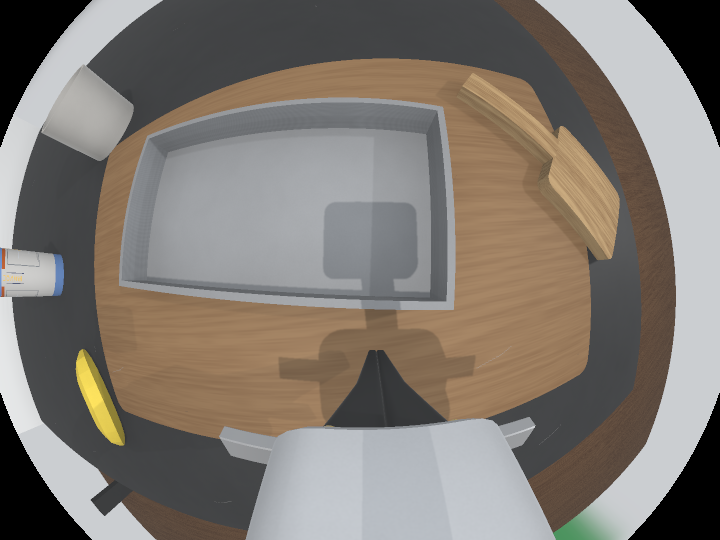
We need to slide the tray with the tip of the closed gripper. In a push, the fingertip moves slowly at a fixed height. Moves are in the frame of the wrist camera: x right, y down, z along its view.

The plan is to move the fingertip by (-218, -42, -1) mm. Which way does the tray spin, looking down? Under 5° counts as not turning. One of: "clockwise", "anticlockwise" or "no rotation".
no rotation

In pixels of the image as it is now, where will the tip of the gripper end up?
(108, 274)

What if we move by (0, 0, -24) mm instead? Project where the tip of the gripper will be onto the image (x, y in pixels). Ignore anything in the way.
(379, 378)
